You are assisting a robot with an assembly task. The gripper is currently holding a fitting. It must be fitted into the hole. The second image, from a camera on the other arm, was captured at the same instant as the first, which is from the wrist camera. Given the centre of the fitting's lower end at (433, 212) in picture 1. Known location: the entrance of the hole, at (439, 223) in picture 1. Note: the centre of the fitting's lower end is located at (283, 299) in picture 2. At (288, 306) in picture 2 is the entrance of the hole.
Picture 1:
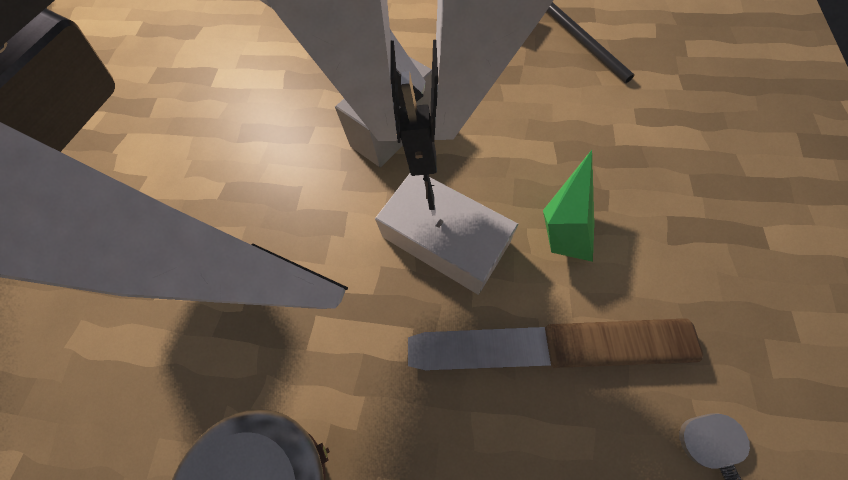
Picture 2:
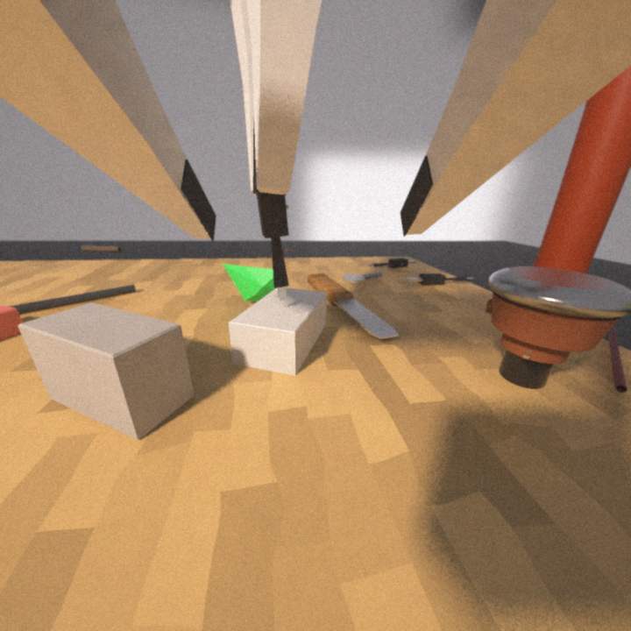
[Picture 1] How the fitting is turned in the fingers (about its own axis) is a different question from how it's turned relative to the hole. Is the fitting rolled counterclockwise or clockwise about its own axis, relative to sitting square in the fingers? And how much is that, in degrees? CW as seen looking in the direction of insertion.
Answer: Hard to tell from this view: somewhere between 15° clockwise and 17° counterclockwise. A closer look or another angle would help.
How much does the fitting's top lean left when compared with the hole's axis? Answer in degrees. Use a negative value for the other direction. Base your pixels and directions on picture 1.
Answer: 5
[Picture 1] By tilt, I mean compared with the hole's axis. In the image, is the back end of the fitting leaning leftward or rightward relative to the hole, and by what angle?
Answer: Leftward, 5°
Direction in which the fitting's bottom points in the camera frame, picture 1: [0.14, 0.48, 0.87]
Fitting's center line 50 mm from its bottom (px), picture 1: (418, 137)
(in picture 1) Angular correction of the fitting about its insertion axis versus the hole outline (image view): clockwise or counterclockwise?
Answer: clockwise
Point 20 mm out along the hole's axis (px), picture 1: (439, 204)
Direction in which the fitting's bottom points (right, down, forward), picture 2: [0.05, 0.87, 0.50]
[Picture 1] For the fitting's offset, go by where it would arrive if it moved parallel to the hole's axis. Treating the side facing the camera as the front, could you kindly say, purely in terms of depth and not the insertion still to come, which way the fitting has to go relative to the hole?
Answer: Toward the front
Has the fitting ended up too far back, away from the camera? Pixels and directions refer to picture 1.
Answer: Yes
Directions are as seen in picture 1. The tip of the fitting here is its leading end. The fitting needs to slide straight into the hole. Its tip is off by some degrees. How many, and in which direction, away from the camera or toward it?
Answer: 6 degrees, toward the camera.
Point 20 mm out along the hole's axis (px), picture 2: (287, 272)
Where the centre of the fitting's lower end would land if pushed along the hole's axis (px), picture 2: (283, 308)
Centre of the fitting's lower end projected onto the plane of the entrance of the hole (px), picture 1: (434, 217)
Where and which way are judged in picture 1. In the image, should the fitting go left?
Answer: No
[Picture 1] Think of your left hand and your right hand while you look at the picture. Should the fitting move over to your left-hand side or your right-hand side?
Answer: It should move over to the right-hand side.
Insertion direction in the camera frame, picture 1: [0.06, 0.39, 0.92]
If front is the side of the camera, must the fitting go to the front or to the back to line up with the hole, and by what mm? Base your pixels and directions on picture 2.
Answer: To the back, 3.4 mm.
